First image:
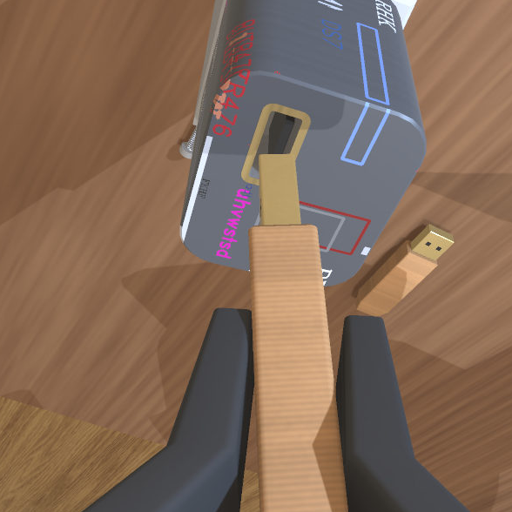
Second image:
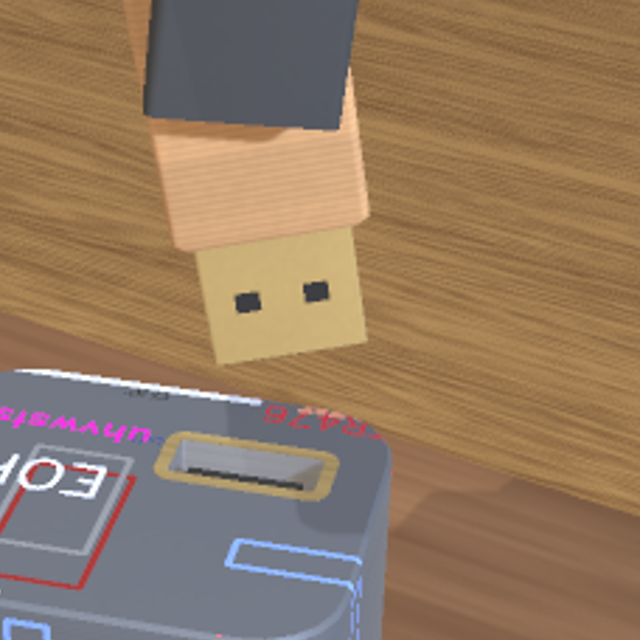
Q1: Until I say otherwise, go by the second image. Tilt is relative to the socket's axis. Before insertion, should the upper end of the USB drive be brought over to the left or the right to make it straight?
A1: right
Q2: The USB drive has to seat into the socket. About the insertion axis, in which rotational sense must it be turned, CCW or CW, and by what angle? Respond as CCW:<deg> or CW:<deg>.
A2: CW:16
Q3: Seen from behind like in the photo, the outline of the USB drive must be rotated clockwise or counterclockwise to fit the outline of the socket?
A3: clockwise
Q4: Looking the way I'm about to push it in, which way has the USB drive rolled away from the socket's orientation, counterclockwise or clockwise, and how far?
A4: Counterclockwise, 16°.
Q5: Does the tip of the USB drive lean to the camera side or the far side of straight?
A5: It leans to the far side, by 5°.
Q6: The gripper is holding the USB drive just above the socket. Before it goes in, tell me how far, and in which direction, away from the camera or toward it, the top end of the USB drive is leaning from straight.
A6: 5 degrees, toward the camera
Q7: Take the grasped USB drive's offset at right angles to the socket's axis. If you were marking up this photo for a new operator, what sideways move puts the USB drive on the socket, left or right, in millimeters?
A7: Left, 3.2 mm
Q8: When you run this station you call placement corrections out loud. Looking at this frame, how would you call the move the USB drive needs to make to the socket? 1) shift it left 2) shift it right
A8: 1
